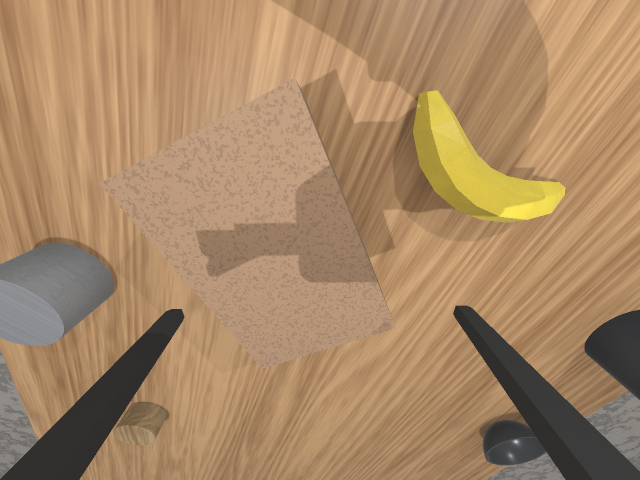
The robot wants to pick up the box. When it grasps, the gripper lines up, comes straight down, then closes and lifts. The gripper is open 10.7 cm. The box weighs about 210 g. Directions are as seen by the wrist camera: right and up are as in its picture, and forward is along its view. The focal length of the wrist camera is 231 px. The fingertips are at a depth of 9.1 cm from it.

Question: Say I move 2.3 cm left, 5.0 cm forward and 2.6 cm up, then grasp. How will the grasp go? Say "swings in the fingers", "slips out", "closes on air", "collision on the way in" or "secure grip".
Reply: secure grip

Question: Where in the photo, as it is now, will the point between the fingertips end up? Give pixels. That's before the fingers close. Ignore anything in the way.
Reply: [282, 242]

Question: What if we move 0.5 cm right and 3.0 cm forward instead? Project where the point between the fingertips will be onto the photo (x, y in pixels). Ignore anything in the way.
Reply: [328, 293]

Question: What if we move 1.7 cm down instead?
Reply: [319, 354]

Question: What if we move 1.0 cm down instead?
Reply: [319, 336]

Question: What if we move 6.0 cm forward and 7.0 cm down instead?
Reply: [319, 390]

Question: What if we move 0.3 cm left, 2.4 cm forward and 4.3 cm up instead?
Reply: [313, 209]

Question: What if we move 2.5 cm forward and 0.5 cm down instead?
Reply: [319, 305]

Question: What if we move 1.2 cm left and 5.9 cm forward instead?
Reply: [301, 283]

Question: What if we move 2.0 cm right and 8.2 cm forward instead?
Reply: [346, 277]
